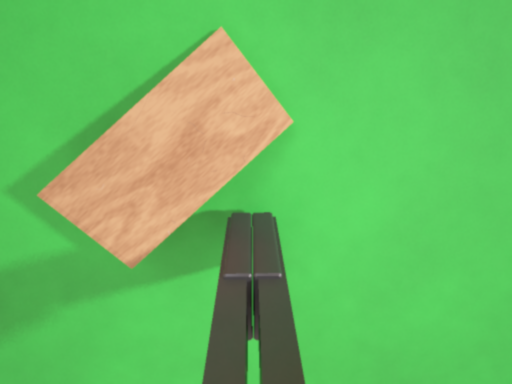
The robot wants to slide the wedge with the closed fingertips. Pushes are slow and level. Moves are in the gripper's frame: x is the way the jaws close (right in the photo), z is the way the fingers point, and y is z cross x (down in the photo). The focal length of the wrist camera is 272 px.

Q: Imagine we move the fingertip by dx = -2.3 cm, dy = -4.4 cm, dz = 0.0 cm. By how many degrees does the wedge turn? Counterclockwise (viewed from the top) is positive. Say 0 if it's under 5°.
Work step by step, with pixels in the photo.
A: The push goes from [252, 239] to [183, 130].
In the photo, it goes mostly up.
The center of mass is at [158, 169].
The push's line passes right of the center of mass.
Pushing up, right of the center of mass, turns it counterclockwise.
Answer: 47

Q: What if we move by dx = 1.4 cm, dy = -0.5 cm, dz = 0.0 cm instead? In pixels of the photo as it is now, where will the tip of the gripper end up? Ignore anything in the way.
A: [287, 228]

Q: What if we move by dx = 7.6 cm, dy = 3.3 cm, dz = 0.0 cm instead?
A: [417, 298]

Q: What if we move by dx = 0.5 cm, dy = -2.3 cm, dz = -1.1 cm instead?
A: [266, 201]

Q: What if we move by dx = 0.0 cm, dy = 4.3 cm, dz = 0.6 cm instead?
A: [252, 307]
